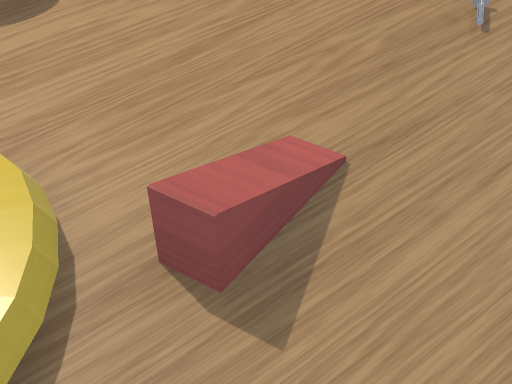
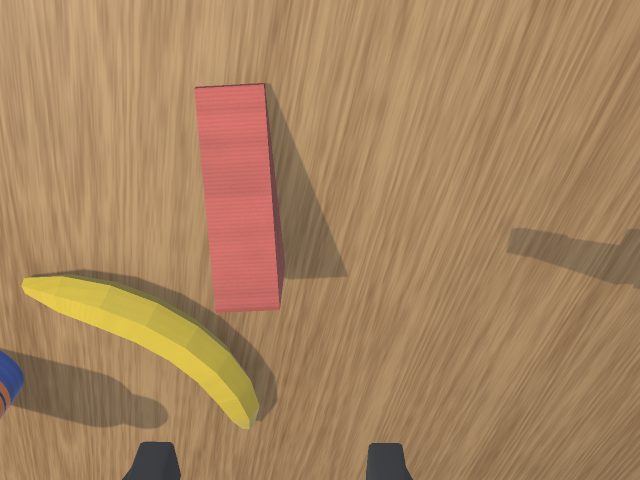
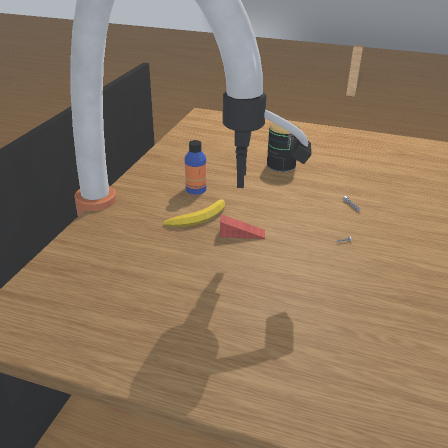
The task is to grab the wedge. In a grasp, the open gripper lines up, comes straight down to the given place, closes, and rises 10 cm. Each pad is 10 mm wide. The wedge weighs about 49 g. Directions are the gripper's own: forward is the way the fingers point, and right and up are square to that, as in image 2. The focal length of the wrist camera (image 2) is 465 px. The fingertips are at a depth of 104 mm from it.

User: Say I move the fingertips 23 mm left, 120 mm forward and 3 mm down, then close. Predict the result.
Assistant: It's held firmly, and lifts cleanly.

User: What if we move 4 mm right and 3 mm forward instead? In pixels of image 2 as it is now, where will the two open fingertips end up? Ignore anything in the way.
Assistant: [198, 446] and [383, 447]

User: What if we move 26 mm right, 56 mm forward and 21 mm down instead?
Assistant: [303, 348] and [423, 348]

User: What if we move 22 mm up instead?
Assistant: [160, 388] and [373, 389]

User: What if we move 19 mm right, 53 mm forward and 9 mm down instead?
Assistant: [280, 327] and [407, 327]

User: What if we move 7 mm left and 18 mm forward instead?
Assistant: [169, 392] and [333, 393]
